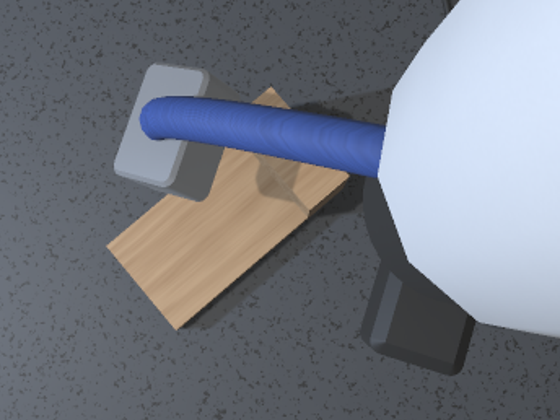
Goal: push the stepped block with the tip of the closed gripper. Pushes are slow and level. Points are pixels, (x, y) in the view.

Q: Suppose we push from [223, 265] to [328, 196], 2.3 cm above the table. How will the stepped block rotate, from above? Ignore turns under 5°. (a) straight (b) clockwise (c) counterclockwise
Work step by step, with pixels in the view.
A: In the view, it goes mostly right.
The center of mass is at [252, 191].
The push's line passes below the center of mass.
Pushing right, below the center of mass, turns it counterclockwise.
Answer: c
